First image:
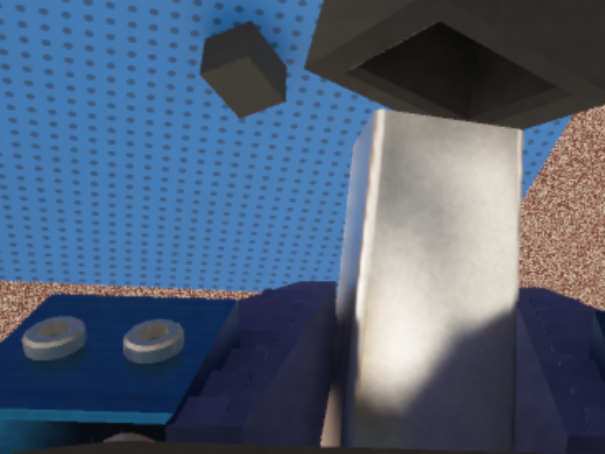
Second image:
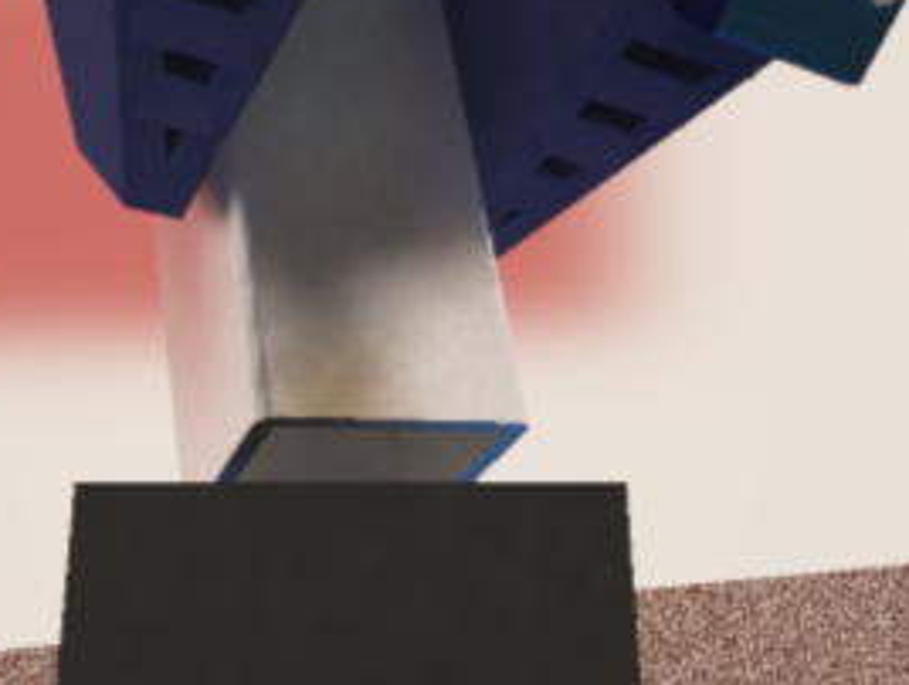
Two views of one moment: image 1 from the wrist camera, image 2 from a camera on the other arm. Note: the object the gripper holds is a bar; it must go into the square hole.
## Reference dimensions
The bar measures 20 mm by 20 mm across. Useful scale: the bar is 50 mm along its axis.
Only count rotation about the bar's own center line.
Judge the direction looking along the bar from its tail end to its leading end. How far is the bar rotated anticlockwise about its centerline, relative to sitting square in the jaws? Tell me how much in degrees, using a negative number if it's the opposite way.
-15
